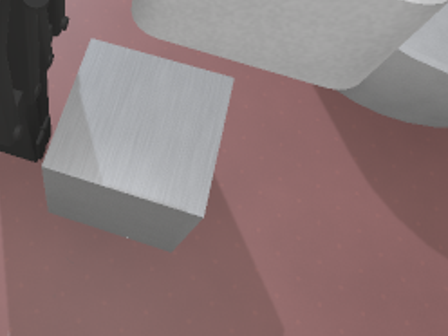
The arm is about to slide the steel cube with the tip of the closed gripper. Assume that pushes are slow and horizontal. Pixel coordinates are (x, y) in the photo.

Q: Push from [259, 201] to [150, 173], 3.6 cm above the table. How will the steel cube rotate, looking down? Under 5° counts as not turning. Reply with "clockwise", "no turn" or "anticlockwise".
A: clockwise
